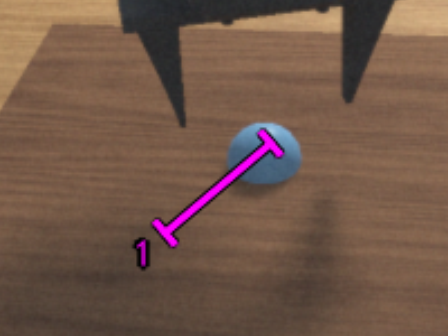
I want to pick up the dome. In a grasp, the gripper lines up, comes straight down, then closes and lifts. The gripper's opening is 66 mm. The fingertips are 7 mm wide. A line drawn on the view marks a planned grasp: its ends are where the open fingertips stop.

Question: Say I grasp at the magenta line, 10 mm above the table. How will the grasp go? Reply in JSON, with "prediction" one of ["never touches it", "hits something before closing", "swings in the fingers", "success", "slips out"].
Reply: {"prediction": "hits something before closing"}
